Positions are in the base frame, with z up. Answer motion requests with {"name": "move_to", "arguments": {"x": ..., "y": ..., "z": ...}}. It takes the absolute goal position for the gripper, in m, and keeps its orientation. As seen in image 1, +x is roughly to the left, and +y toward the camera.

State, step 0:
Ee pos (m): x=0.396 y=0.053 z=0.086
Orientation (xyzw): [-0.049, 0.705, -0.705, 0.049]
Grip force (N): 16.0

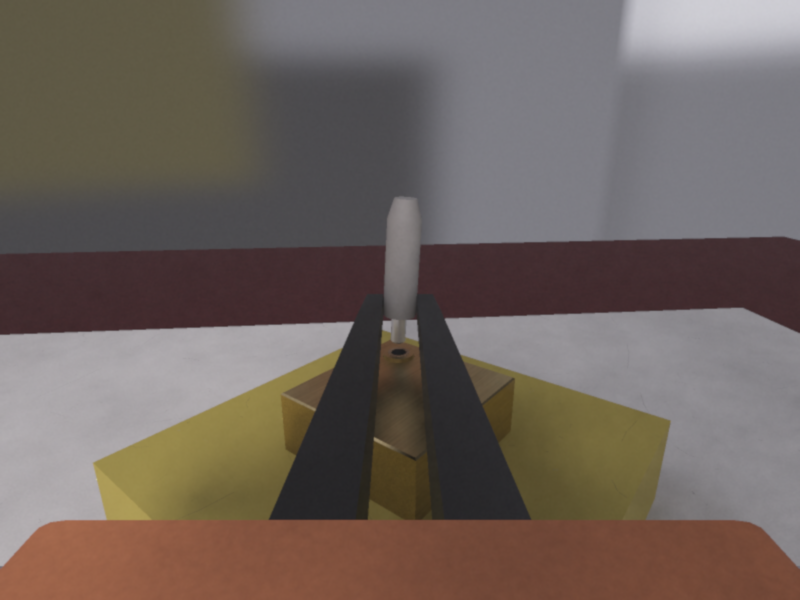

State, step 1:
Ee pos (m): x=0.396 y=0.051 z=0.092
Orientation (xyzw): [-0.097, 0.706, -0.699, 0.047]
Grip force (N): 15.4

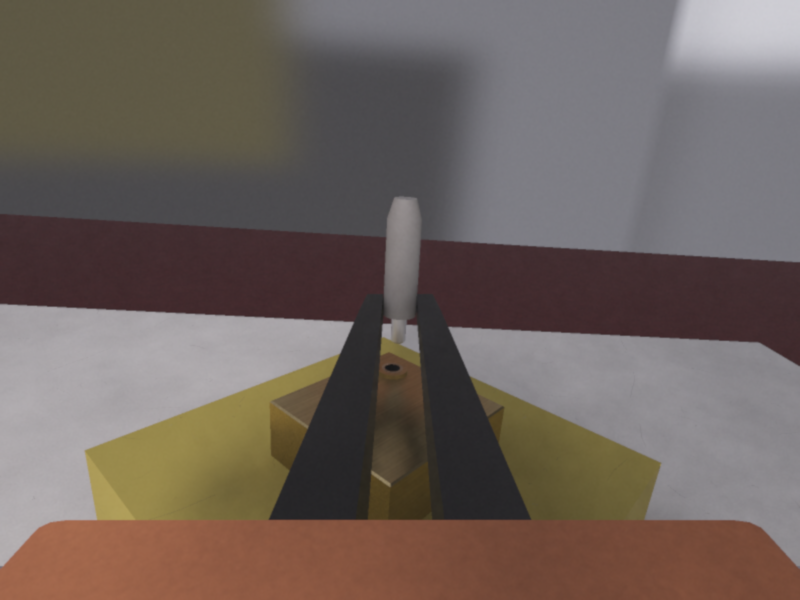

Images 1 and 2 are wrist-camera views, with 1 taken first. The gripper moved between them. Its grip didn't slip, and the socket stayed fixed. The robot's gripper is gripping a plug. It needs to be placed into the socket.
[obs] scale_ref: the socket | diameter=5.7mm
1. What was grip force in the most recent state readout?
15.4 N
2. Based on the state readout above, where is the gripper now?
x=0.396 y=0.051 z=0.092
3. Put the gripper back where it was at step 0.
{"name": "move_to", "arguments": {"x": 0.396, "y": 0.053, "z": 0.086}}
